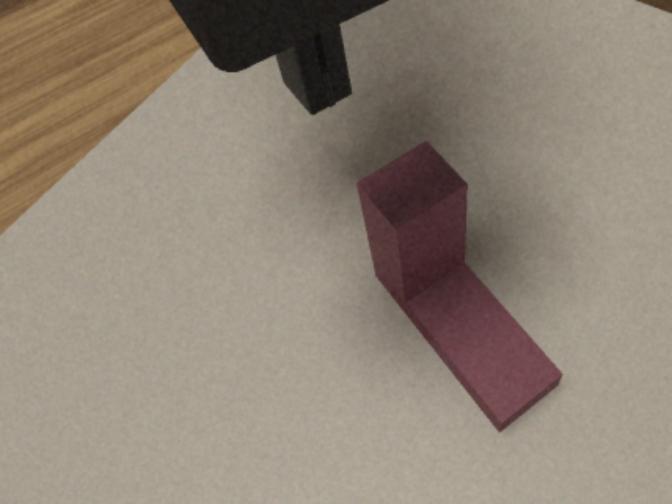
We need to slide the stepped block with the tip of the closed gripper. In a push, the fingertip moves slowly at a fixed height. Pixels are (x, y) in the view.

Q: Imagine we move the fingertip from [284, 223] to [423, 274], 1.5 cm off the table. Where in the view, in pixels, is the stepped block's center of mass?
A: [438, 271]

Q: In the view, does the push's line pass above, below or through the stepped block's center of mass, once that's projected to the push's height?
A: Through it

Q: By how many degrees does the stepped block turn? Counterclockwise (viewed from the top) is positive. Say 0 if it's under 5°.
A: 0
